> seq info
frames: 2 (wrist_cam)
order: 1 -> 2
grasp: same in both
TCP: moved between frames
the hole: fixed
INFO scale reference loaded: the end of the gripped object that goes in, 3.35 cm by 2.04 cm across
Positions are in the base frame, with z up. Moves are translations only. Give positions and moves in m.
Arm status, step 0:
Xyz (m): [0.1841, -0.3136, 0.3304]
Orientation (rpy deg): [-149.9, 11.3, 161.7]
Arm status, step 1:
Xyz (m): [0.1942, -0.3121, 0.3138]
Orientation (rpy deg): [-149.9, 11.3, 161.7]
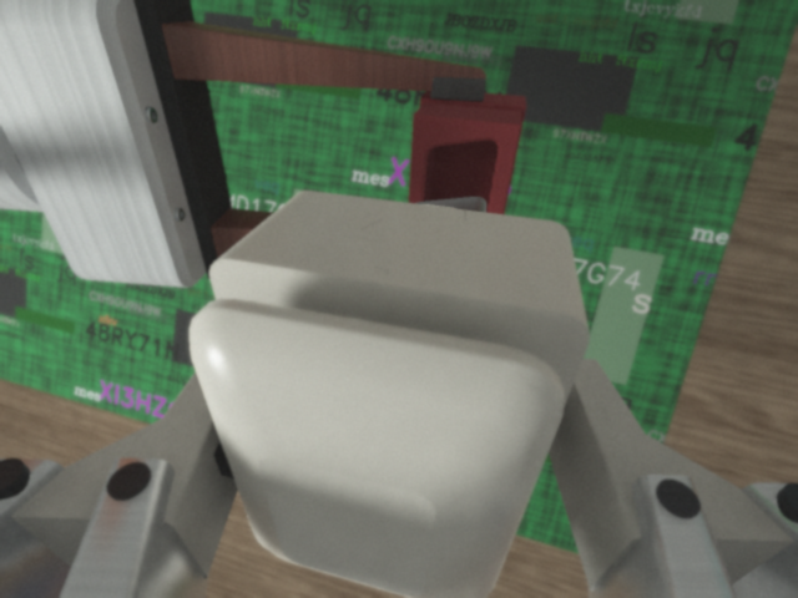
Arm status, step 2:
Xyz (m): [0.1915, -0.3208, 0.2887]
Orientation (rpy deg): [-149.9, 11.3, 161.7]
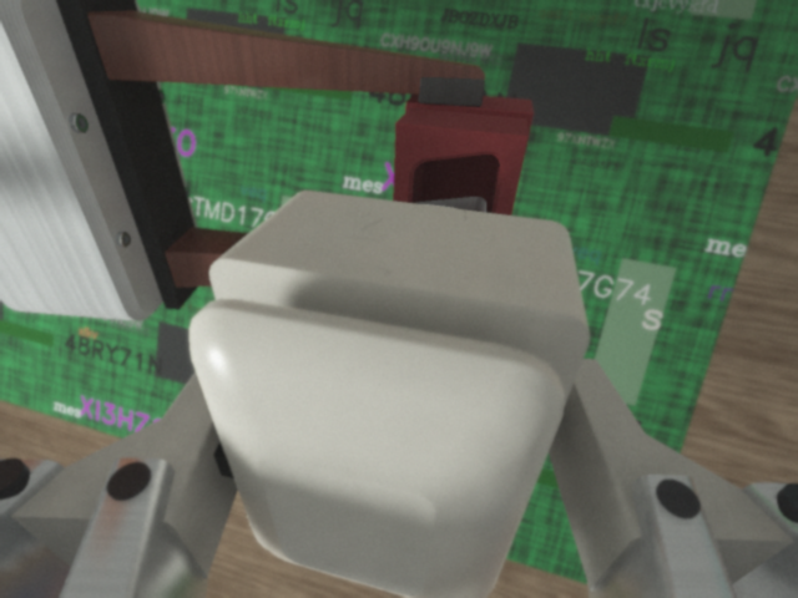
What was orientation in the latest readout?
[-149.9, 11.3, 161.7]
